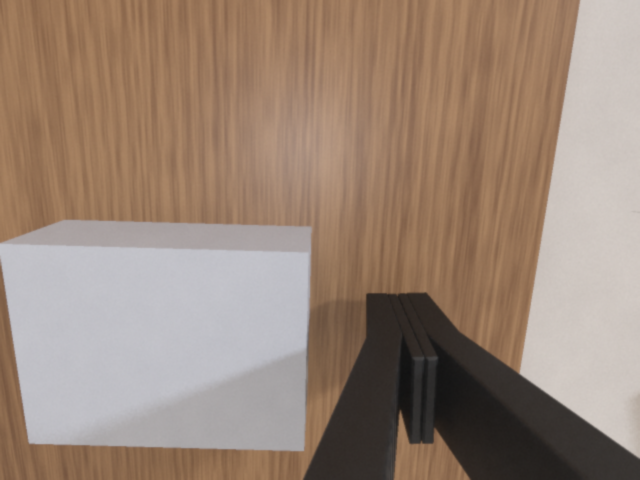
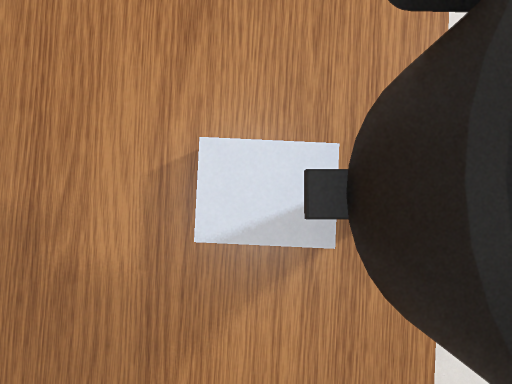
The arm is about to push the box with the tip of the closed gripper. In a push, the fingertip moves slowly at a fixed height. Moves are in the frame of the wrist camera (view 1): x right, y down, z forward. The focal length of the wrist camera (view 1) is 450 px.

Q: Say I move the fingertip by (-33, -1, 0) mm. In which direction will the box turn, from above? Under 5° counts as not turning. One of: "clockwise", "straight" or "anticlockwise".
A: straight

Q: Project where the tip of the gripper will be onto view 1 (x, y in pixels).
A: (277, 324)

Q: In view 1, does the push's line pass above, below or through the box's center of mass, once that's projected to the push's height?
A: Through it
